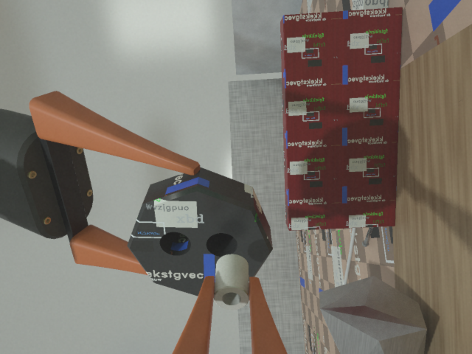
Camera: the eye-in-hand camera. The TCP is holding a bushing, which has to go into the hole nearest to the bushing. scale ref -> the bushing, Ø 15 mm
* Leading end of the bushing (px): x=232, y=266
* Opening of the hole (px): x=221, y=245
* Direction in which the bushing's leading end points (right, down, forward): [0.02, -0.52, 0.86]
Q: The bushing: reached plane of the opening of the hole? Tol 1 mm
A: No
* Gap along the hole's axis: 13.7 mm
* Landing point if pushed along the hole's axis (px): x=232, y=245
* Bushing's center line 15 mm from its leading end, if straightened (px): x=231, y=292
